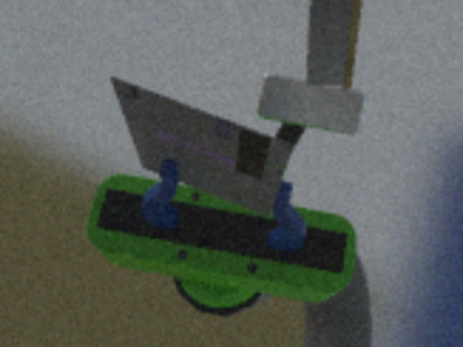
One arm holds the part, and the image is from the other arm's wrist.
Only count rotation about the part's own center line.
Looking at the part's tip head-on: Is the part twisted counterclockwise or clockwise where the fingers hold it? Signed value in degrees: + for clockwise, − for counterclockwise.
10.6
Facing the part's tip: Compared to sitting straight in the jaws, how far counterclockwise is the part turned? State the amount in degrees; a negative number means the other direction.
-10.6
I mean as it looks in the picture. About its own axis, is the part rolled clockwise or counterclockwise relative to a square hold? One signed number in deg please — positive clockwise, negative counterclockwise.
10.6
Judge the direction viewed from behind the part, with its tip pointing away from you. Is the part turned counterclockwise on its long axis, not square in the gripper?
Yes
